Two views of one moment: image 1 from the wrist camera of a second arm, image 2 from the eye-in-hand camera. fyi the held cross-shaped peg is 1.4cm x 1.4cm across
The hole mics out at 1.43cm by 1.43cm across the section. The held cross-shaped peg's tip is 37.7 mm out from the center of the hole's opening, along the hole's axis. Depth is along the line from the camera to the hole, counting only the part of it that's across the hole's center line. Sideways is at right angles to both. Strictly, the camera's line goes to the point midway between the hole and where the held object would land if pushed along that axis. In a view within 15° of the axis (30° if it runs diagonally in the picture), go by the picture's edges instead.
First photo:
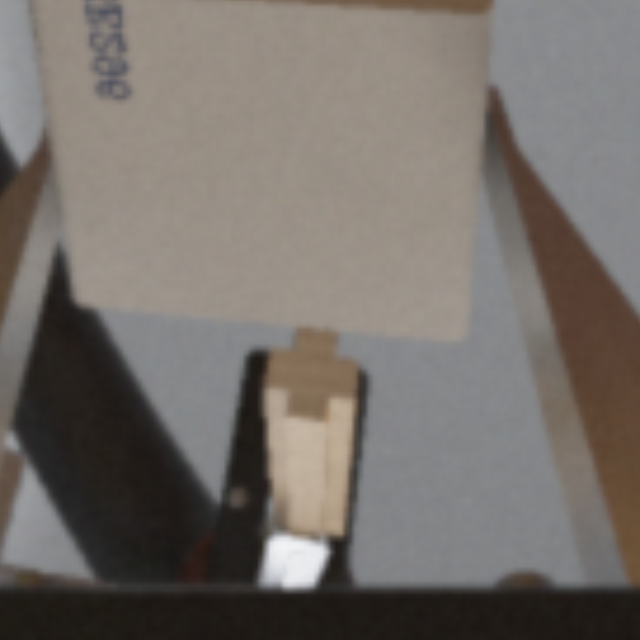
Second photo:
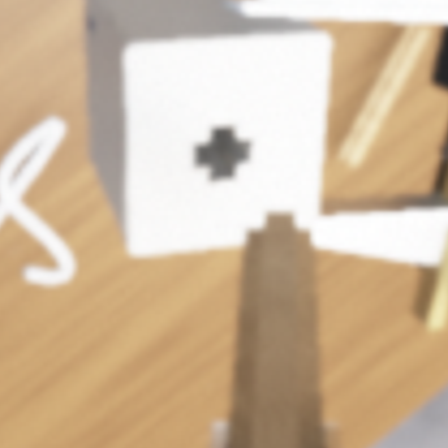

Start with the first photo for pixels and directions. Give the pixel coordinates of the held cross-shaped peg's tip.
[312, 373]
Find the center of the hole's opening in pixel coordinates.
[298, 191]
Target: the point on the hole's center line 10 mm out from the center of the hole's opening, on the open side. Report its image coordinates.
[299, 241]
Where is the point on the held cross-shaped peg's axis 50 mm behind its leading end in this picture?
[311, 465]
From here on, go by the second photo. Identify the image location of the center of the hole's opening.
[223, 154]
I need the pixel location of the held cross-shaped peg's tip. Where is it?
[279, 240]
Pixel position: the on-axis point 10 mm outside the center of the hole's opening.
[235, 173]
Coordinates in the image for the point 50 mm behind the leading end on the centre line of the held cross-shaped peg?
[276, 377]
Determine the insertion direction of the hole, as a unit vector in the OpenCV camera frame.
[-0.33, -0.50, 0.80]
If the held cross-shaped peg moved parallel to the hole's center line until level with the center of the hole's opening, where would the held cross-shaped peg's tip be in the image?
[227, 160]
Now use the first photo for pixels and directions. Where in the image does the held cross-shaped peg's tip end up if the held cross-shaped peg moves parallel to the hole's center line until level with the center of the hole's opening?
[309, 197]
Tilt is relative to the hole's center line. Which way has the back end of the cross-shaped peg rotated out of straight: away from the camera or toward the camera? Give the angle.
Away from the camera, 19°
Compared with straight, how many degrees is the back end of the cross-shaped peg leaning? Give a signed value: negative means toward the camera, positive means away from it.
+19°
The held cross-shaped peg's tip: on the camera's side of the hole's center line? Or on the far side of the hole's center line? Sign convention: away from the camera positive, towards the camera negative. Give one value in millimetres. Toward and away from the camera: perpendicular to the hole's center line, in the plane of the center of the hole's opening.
-1.2
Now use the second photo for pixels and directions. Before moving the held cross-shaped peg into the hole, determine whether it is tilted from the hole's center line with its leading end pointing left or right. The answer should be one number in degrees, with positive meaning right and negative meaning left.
15
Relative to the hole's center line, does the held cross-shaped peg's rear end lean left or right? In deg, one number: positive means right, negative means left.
-15
